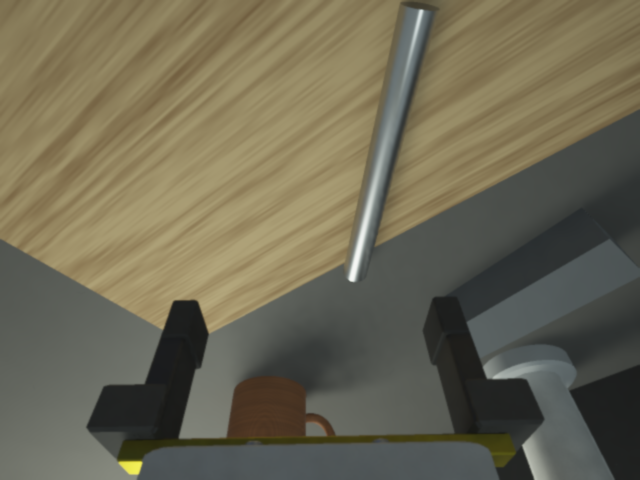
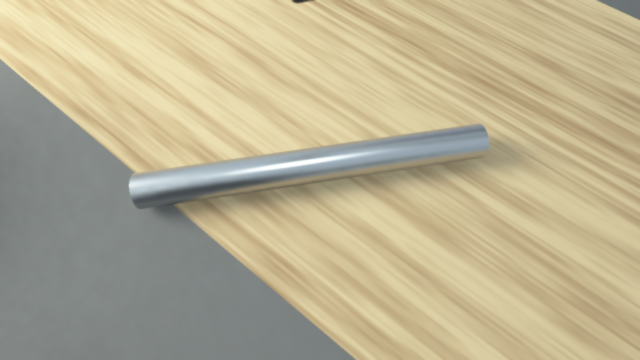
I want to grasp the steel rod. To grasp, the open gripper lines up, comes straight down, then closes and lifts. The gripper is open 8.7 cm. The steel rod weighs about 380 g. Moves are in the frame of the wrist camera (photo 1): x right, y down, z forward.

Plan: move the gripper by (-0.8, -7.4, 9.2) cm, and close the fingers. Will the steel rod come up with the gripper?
No.

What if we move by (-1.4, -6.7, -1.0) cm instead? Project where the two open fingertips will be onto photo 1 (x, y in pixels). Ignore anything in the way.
(157, 138) and (396, 136)

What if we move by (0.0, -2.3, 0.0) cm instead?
(204, 257) and (426, 255)

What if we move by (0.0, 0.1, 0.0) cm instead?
(204, 321) and (426, 318)

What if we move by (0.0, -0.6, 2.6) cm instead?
(221, 292) and (411, 289)

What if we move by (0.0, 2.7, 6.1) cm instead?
(238, 344) and (395, 342)

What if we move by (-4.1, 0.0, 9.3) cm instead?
(184, 287) and (320, 285)

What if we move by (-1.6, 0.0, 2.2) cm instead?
(183, 307) and (377, 304)

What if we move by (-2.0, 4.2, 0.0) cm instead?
(152, 425) and (375, 421)
